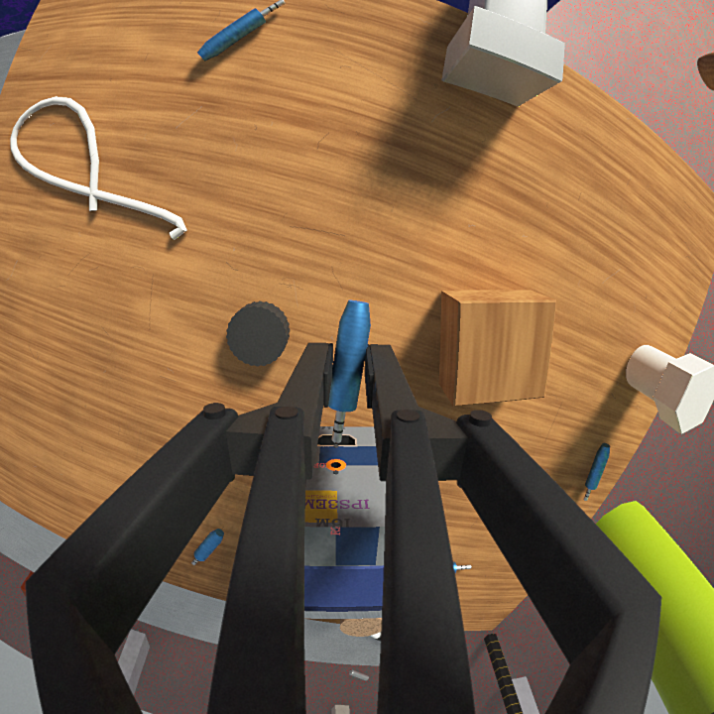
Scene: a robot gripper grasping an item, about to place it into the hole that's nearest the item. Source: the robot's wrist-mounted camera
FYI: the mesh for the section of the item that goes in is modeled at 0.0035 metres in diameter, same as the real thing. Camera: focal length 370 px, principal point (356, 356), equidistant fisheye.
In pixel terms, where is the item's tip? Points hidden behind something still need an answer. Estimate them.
(336, 441)

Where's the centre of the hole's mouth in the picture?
(335, 465)

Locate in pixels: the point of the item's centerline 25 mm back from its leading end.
(346, 375)

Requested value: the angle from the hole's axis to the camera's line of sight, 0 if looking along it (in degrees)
54

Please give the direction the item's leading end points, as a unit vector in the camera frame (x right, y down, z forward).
[-0.16, 0.96, 0.24]

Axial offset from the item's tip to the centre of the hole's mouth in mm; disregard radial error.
10.5 mm

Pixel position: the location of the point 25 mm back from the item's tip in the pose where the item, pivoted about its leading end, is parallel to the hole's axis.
(337, 377)

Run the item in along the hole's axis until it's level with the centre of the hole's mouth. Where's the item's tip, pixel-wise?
(336, 464)

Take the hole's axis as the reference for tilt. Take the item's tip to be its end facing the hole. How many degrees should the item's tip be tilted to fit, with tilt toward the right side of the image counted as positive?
7°

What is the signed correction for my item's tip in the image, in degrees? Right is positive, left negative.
7°

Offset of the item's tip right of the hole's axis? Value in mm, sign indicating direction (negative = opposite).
0.0

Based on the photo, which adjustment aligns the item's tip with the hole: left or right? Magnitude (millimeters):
0.0 mm

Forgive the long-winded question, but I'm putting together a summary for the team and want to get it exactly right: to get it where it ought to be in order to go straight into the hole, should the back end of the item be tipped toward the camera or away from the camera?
Toward

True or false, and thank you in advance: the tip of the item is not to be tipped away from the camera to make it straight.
False

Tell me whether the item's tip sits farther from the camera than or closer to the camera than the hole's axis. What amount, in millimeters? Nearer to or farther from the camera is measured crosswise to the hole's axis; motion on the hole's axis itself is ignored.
0.1 mm farther
